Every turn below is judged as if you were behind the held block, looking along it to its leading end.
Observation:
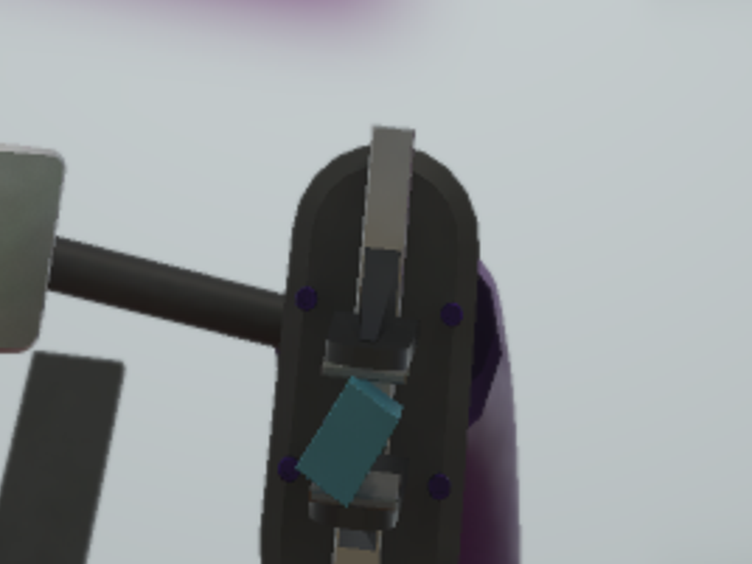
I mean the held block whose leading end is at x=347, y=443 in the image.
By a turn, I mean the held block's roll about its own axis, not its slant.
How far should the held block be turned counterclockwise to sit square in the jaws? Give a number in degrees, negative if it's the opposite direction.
-28.2
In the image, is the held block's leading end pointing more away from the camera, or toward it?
toward
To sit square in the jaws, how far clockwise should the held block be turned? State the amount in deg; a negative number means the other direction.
+28.2
